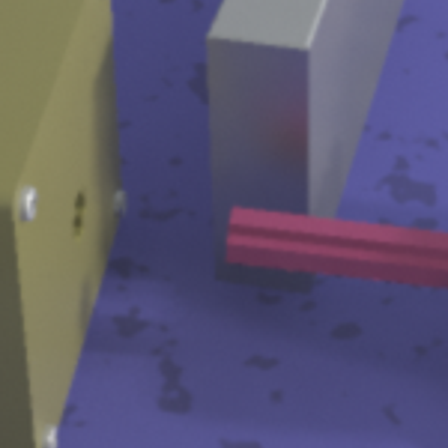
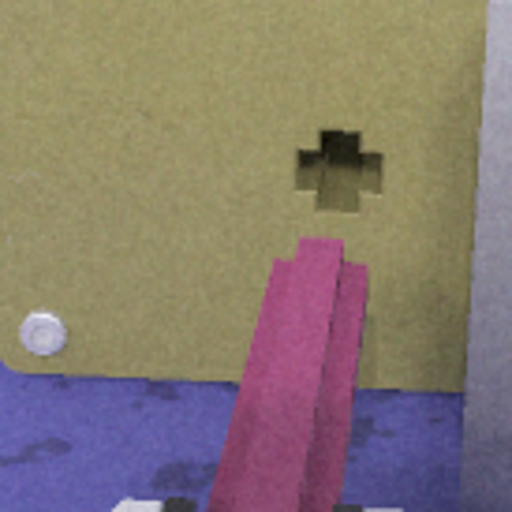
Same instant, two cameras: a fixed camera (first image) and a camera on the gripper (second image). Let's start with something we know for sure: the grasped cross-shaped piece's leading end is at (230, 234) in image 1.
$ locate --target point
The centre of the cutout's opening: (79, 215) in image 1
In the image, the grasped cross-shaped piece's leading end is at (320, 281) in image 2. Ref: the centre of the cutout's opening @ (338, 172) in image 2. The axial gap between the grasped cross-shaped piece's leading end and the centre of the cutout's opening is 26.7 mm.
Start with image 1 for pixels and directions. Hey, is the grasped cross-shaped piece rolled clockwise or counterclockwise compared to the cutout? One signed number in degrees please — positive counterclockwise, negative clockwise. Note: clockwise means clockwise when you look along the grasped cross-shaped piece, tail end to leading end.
0
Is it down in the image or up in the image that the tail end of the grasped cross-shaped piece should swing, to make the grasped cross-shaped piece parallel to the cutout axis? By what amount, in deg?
up, 2°
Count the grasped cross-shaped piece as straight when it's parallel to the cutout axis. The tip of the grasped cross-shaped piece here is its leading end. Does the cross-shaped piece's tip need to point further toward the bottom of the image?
Yes
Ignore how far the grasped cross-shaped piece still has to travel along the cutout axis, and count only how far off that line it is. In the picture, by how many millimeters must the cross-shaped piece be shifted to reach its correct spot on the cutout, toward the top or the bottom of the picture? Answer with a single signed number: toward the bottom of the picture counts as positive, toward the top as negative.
-1 mm
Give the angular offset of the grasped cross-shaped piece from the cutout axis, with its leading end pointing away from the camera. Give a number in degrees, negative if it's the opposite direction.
-1
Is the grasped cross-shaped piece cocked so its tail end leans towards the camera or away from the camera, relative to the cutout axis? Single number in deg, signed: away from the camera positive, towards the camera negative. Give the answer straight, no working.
1
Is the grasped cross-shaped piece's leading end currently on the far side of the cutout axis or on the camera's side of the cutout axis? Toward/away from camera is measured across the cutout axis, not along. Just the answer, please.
far side
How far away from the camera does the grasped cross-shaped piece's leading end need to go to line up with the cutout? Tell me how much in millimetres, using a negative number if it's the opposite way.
-1
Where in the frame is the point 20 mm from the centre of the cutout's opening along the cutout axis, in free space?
(192, 224)
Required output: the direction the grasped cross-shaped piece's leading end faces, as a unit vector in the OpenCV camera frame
[-0.99, -0.10, 0.08]
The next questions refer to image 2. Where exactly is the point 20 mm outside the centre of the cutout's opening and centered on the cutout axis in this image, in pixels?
(325, 238)
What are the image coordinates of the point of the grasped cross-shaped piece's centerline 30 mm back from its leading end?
(288, 446)
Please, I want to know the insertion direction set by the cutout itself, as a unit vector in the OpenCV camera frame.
[-0.01, -0.29, 0.96]
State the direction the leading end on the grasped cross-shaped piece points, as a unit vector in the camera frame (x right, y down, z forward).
[0.00, -0.33, 0.95]
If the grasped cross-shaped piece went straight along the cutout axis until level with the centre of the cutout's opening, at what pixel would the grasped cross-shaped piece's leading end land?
(338, 187)
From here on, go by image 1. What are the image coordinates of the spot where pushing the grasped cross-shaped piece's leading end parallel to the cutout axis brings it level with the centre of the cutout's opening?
(80, 222)
